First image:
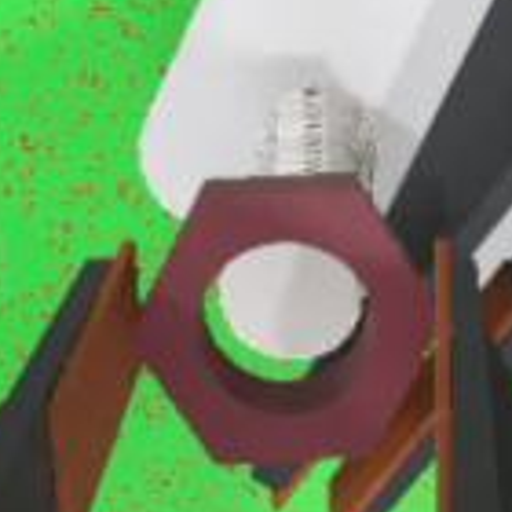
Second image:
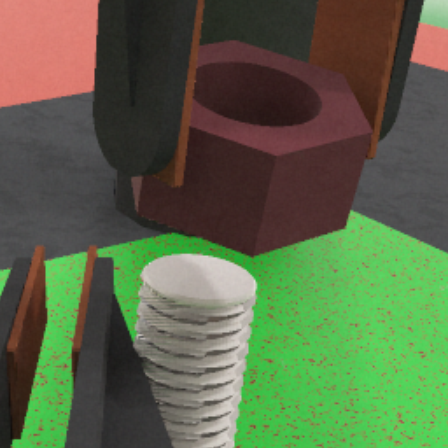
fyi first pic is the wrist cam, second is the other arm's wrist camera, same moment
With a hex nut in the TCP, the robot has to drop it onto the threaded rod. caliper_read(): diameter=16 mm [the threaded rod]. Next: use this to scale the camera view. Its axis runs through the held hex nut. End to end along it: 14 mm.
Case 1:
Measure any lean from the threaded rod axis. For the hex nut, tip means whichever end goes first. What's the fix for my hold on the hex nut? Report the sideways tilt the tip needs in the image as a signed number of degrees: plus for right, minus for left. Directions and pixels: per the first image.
2°

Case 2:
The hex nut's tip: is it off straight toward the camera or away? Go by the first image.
Away, by 11°.

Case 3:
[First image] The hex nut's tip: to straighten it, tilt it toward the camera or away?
Toward, by 11°.

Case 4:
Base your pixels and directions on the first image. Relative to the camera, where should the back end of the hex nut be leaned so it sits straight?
Away from the camera

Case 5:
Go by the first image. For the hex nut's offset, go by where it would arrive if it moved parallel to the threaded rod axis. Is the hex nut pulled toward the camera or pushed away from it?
pulled

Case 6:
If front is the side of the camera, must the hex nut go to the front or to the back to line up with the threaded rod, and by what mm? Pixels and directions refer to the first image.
To the back, 5.2 mm.
